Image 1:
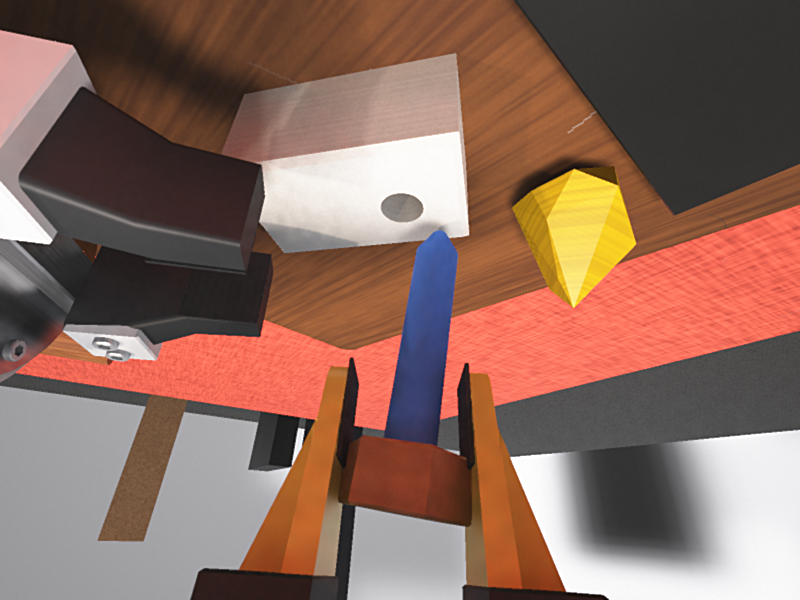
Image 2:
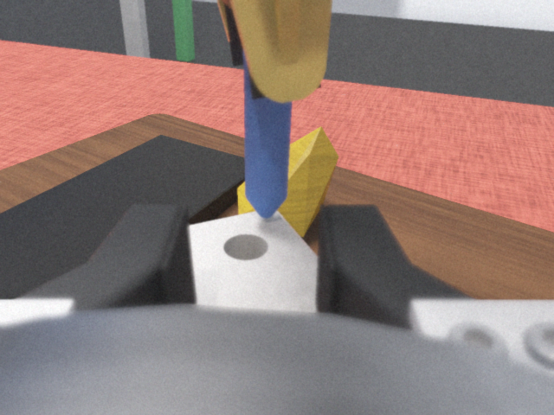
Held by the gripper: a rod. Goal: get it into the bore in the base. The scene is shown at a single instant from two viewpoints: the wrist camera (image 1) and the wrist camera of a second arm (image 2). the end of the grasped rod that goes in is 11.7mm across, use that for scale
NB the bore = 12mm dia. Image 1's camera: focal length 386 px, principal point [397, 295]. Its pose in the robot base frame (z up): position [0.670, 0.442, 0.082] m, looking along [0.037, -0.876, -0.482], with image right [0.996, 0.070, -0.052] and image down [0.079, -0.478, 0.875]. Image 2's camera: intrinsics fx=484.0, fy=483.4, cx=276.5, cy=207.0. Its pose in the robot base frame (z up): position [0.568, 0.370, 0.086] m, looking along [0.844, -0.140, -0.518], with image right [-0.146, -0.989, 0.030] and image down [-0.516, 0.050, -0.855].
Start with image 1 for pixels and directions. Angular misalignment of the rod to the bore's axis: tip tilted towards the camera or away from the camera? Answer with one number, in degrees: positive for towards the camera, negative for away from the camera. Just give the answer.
-2
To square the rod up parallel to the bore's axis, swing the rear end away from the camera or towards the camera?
Away
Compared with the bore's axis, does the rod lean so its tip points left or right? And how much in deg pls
Right, 6 degrees
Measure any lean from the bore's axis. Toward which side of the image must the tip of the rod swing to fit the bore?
Left
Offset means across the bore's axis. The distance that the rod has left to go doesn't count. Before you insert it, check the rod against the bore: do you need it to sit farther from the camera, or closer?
Closer
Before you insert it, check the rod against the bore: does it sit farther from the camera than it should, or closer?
Farther
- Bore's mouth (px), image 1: [402, 208]
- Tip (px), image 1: [439, 235]
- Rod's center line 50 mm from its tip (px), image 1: [415, 407]
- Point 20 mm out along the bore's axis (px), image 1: [398, 269]
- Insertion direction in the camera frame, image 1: [0.05, -0.87, 0.48]
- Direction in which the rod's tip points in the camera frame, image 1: [0.17, -0.85, 0.50]
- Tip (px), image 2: [265, 213]
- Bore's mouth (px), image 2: [245, 246]
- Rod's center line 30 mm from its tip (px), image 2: [267, 119]
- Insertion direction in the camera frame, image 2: [-0.03, 0.86, 0.52]
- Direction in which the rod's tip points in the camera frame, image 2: [-0.03, 0.79, 0.61]
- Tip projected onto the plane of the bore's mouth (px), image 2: [265, 221]
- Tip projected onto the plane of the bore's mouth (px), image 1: [439, 227]
